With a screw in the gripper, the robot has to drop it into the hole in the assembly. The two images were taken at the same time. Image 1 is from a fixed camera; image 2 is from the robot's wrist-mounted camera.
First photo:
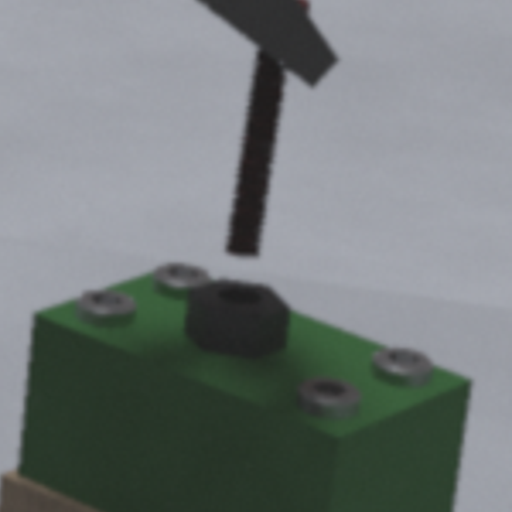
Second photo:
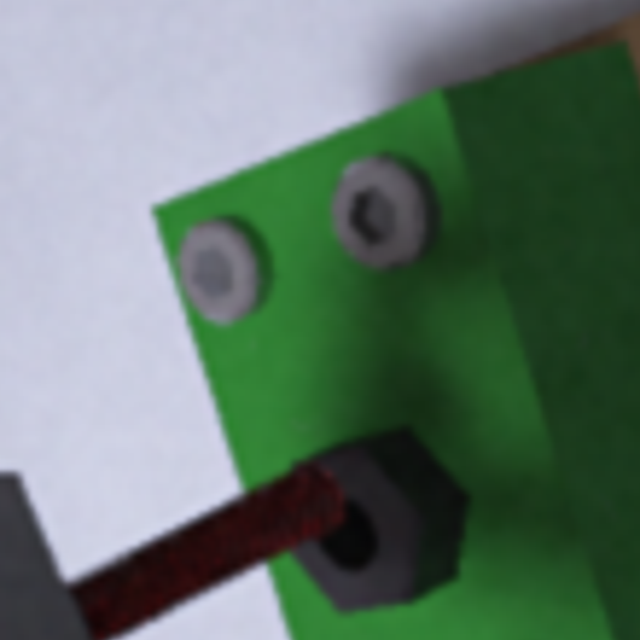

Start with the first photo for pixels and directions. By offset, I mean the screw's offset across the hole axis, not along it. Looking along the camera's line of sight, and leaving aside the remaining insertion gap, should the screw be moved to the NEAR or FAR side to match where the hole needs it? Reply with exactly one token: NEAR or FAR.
FAR
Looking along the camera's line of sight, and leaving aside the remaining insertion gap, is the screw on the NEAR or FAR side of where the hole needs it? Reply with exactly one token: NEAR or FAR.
NEAR
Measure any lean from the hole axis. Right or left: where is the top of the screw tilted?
right
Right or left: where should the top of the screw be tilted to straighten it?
left
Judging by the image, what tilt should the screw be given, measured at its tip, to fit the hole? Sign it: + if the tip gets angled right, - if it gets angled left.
2.0°
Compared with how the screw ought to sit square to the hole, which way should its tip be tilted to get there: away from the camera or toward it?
Away from the camera
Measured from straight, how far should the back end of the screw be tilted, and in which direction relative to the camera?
10.3°, toward the camera
